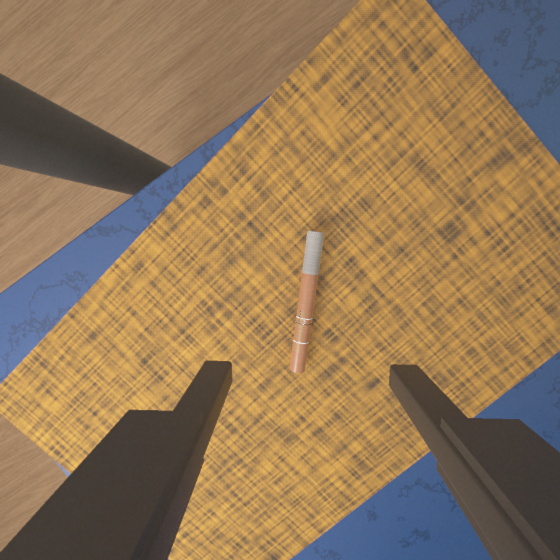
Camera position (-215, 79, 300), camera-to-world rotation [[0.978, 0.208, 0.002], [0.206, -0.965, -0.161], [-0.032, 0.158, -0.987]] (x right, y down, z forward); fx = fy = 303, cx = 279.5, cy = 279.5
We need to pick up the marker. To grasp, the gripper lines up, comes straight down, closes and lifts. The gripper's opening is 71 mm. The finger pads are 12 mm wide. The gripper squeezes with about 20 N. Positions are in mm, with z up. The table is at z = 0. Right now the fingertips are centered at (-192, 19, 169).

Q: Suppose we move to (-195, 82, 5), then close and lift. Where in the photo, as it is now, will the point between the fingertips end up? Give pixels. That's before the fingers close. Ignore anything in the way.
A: (310, 233)

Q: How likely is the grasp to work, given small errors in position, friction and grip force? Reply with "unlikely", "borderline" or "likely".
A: likely
